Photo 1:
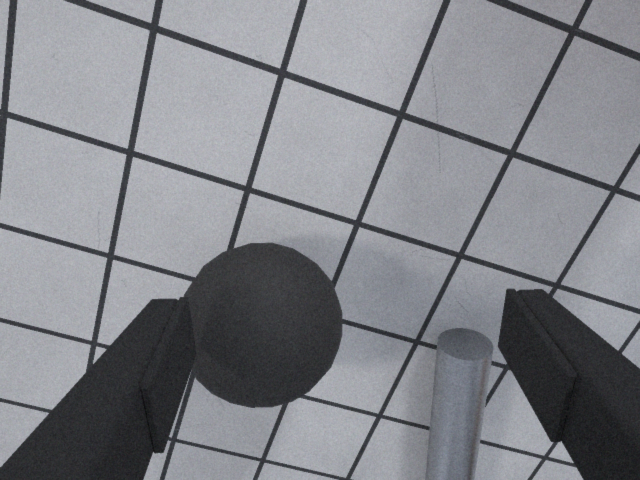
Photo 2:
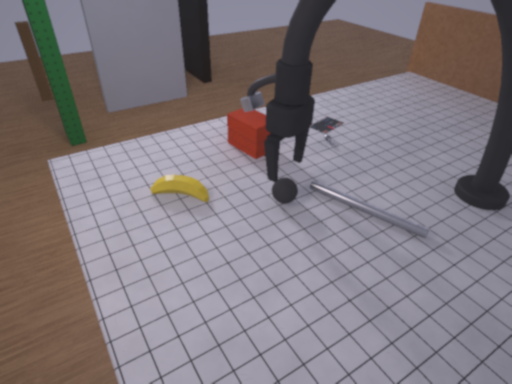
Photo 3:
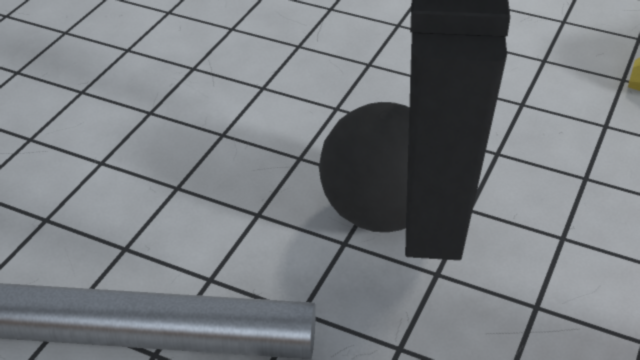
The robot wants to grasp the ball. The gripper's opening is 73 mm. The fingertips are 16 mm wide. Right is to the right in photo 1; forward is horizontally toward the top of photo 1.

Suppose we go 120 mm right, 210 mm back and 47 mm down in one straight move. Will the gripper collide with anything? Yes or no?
Yes
